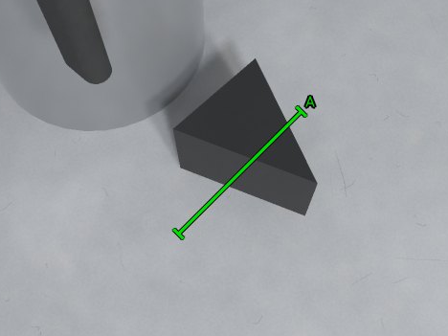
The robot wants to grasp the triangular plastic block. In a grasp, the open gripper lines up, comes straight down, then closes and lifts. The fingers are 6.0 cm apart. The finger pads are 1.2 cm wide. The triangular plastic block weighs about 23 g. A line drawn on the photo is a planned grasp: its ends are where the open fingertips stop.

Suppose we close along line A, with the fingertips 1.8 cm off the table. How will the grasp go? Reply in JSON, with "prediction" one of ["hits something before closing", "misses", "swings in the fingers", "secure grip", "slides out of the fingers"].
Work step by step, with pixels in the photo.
Open fingertips: [178, 233] and [301, 111]
Way in: clear.
The fingers overlap it by 1.3 cm from their tips.
Width at the pads: 2.0 cm
Once gripped, the pads press on it about 25° from head-on.
Weight: about 23 g
Center of mass: [246, 143], 0.6 cm horizontally from the middle of where it's gripped
The pads can hold that.
Answer: {"prediction": "secure grip"}
